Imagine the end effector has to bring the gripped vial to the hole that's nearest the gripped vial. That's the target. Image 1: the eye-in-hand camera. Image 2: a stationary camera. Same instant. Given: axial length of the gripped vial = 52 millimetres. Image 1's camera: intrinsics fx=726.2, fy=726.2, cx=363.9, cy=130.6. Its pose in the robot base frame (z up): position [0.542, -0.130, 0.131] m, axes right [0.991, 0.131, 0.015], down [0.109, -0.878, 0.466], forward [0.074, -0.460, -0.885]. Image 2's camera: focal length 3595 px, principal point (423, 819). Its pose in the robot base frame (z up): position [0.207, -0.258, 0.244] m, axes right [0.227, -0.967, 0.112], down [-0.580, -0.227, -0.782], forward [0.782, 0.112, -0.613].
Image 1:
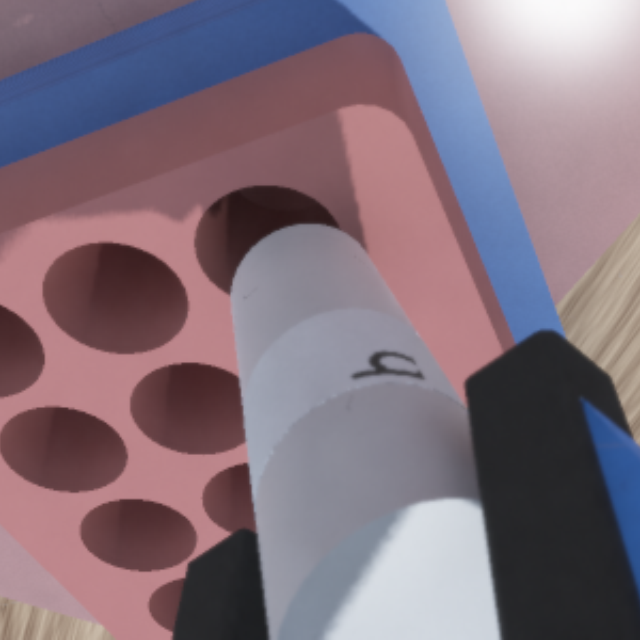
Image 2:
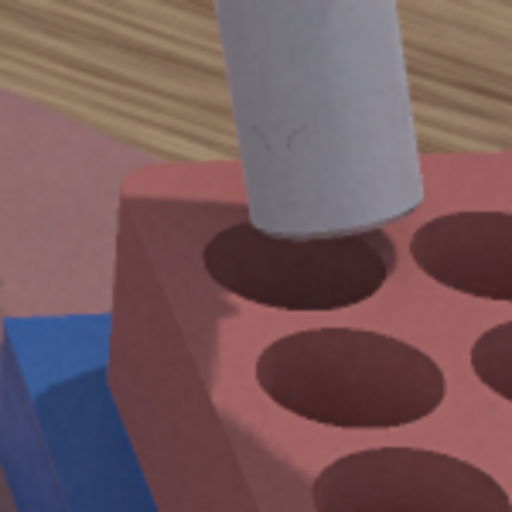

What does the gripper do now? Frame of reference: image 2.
Swing the gripped vial's rear end 15° to the right and 14° toward the viewer, pivoting on its tip. Move the gripped vial 0.0041 m to the left and 0.0043 m toward the viewer. Then guide it straight in.
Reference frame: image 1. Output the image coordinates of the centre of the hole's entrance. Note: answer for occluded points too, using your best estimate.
(269, 248)
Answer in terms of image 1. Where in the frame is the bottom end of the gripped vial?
(304, 290)
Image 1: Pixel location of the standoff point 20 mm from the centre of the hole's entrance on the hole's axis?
(250, 363)
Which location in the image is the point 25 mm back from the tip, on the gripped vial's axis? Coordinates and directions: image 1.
(342, 396)
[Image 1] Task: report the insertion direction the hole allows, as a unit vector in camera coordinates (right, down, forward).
[-0.02, -0.47, 0.88]
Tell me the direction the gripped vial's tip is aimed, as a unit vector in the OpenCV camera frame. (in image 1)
[-0.22, -0.20, 0.95]
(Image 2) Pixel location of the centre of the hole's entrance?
(294, 264)
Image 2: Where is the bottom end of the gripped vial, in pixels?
(338, 216)
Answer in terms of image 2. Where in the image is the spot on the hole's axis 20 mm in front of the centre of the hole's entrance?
(312, 94)
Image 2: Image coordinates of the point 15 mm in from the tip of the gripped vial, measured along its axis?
(316, 78)
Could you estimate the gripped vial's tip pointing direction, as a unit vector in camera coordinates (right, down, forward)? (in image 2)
[0.14, 0.90, 0.41]
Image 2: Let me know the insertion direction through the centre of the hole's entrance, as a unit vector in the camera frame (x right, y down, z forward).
[-0.11, 0.78, 0.61]
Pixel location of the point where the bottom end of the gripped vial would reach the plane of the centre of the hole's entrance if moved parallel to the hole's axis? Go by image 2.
(335, 248)
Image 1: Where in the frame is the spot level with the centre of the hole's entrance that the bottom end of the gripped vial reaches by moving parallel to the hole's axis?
(305, 271)
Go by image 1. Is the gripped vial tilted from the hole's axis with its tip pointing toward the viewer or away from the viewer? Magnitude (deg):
18° away
